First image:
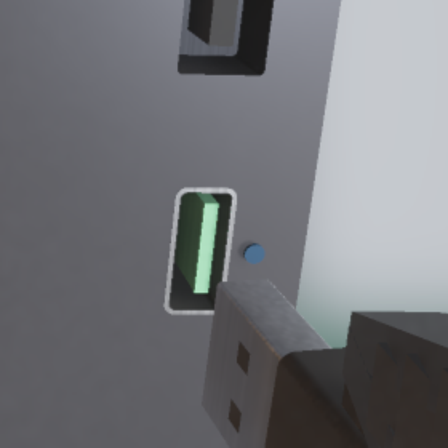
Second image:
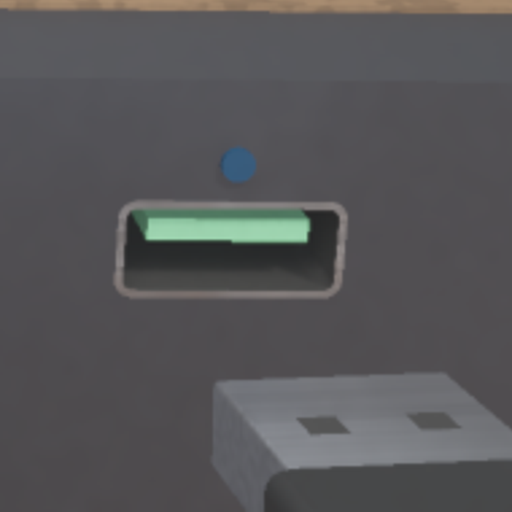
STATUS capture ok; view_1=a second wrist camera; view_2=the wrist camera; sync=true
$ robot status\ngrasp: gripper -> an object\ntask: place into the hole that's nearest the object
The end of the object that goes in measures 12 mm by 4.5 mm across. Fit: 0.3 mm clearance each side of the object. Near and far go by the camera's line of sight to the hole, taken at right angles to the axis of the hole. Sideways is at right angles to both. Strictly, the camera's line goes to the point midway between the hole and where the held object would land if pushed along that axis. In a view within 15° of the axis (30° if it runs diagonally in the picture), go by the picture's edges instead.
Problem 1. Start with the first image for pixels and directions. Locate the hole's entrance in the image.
(200, 252)
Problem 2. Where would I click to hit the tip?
(233, 342)
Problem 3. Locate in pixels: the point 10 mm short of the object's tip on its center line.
(294, 421)
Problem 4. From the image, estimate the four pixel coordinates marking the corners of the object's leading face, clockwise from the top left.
(216, 280), (268, 277), (249, 401), (200, 405)
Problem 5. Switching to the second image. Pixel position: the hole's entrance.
(230, 249)
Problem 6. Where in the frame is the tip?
(328, 418)
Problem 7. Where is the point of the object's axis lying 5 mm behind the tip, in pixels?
(370, 463)
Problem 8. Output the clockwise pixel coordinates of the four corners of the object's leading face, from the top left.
(212, 379), (445, 370), (442, 456), (210, 466)
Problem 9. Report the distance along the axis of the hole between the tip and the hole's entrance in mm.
15 mm
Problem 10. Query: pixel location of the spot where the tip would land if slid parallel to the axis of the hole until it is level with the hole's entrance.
(239, 281)
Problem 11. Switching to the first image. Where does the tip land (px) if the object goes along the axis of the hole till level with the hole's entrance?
(179, 258)
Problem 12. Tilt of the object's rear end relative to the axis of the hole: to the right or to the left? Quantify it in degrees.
right, 3°
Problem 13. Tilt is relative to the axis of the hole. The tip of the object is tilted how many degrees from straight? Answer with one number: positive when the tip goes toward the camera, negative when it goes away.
+6°
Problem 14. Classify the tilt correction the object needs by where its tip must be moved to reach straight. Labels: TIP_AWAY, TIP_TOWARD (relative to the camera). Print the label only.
TIP_AWAY
